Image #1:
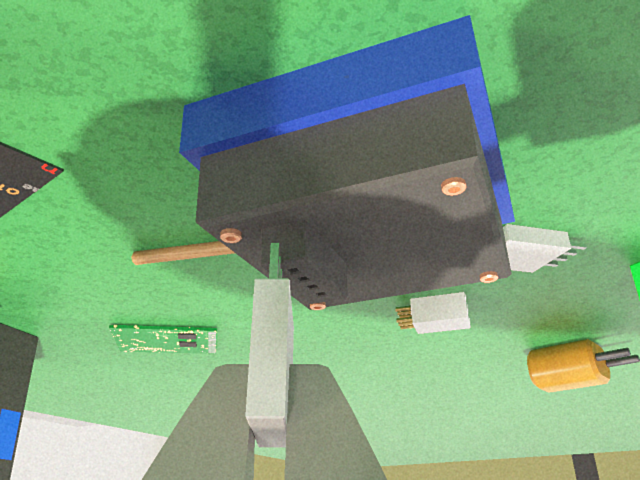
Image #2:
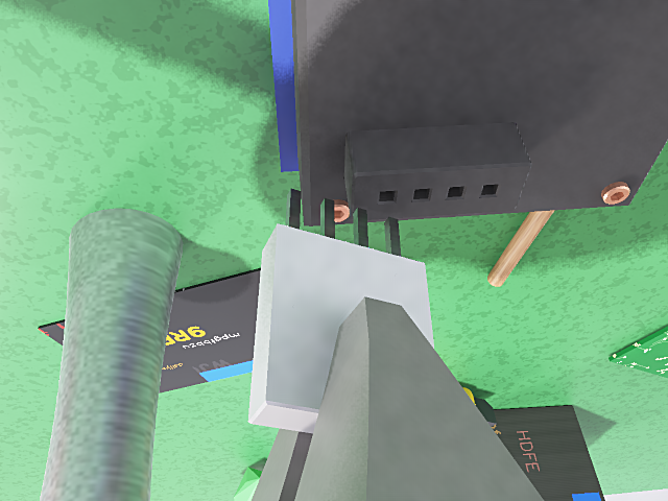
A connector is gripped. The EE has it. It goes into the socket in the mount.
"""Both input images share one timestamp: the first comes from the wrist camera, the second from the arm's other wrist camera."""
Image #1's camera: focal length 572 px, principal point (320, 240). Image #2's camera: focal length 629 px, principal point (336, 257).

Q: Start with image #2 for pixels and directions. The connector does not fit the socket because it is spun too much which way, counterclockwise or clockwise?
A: clockwise
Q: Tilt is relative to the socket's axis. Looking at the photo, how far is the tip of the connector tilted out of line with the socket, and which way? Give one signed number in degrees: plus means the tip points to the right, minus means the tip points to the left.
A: 5°
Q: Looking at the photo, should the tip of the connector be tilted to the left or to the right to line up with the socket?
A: To the left.
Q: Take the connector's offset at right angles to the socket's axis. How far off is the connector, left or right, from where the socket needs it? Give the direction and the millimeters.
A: 13.8 mm left
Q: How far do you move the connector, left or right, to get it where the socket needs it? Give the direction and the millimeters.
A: 13.8 mm right
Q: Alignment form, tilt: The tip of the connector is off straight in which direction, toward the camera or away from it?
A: The tip is off straight by 2° away from the camera.
